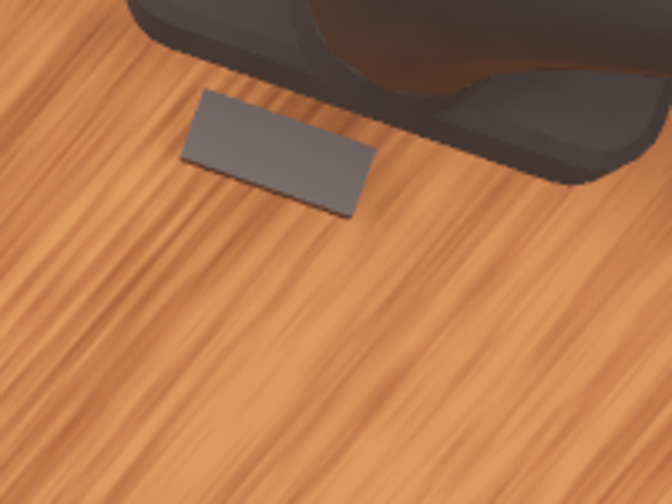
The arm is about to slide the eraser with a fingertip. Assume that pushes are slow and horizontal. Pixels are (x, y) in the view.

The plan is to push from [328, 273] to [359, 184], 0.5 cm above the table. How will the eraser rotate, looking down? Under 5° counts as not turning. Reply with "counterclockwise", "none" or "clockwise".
counterclockwise
